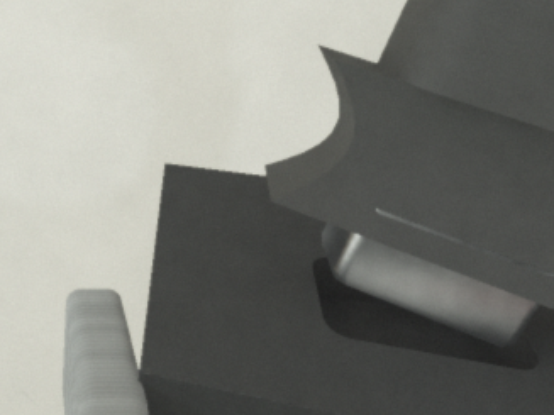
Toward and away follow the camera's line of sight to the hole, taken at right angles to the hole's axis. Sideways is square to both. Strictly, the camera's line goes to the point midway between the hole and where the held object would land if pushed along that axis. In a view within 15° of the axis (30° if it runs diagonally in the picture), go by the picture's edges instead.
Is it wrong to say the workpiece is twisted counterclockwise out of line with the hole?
Yes
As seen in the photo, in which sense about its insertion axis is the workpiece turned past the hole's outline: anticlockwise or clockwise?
clockwise
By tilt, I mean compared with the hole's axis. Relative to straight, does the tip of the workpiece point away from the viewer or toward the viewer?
toward
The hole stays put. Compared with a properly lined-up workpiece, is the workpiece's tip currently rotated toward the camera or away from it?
The tip is rotated 17.1° toward the camera.
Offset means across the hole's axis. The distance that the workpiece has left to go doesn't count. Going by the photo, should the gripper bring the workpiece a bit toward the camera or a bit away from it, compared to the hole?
A bit away from the camera, 1.7 mm.
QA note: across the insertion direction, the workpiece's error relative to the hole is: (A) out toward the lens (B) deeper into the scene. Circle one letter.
A
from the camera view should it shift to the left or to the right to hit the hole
to the right
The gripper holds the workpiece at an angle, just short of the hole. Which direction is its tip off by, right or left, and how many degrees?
Left, 8.0 degrees
